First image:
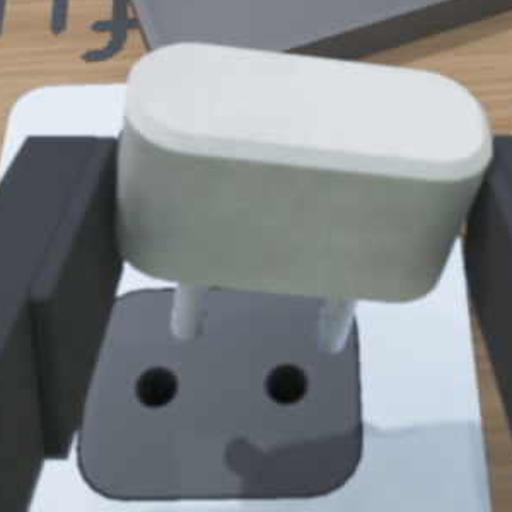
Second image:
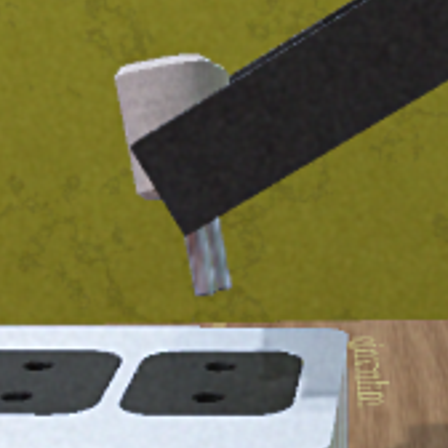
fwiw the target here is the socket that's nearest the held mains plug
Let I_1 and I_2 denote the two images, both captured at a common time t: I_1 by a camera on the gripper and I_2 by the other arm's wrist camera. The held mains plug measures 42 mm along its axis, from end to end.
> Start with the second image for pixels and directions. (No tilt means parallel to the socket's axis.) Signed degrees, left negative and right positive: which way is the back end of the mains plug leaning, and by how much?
-8°
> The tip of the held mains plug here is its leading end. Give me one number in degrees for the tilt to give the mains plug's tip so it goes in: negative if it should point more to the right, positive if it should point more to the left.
+8°
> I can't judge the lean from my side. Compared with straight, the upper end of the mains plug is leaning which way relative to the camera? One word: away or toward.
away
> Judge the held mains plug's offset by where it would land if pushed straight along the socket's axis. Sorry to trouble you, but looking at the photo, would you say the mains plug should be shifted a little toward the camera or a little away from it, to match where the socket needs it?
toward
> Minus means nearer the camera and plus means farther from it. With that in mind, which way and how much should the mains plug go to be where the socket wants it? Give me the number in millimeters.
-6.5 mm
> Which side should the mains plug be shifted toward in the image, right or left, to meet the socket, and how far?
Left, 0.8 mm
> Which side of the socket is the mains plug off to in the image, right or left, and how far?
Right, 0.8 mm
